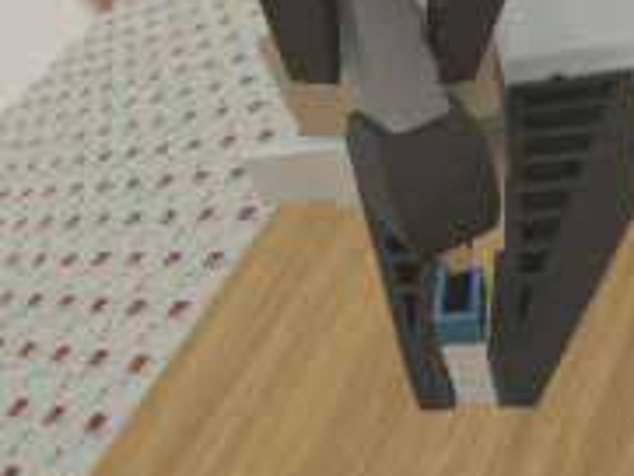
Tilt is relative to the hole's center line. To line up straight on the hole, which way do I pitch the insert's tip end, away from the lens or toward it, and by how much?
Away from the lens, 16°
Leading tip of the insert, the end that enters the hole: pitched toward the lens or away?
Toward the lens
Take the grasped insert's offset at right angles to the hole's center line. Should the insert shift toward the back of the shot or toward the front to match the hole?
Toward the back
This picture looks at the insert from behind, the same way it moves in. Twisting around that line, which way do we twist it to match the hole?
Clockwise.
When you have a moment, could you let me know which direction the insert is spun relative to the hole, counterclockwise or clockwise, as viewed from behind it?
Counterclockwise
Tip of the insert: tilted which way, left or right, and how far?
3° to the right
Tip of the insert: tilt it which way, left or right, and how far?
3° to the left
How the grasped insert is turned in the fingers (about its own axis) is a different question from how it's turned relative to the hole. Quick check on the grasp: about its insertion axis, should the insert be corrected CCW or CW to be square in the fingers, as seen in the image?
CW
